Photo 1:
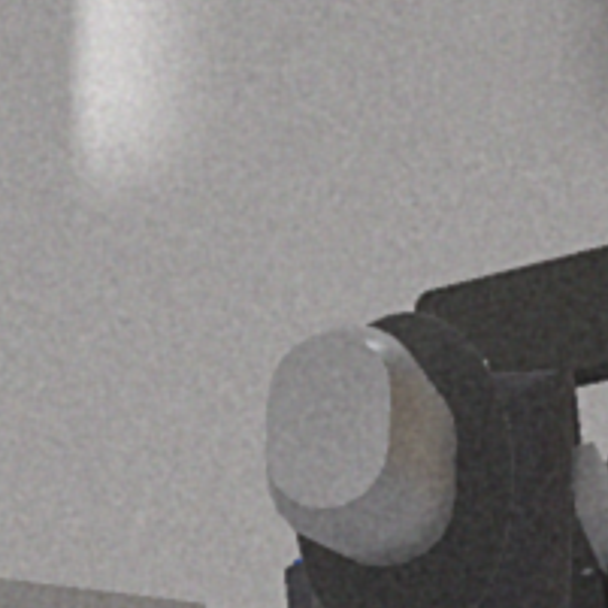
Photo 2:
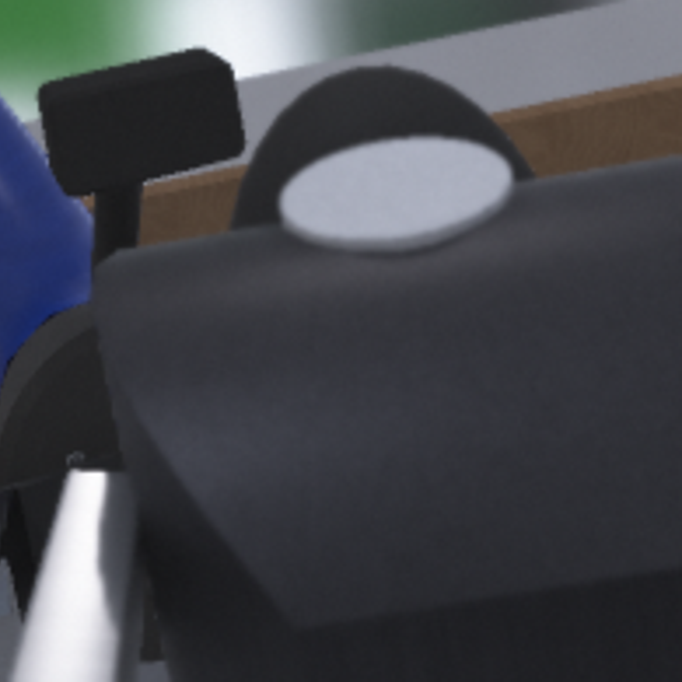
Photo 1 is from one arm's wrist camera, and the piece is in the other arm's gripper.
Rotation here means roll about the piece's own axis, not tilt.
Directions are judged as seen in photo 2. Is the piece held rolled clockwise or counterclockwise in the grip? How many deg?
12 degrees counterclockwise

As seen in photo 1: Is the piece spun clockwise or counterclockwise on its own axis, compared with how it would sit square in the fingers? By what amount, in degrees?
12 degrees clockwise

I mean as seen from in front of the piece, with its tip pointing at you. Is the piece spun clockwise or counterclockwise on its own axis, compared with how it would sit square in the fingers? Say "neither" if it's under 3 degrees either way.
Clockwise

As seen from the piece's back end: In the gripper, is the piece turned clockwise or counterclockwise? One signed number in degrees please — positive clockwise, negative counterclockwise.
-12

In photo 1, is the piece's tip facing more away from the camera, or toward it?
Toward
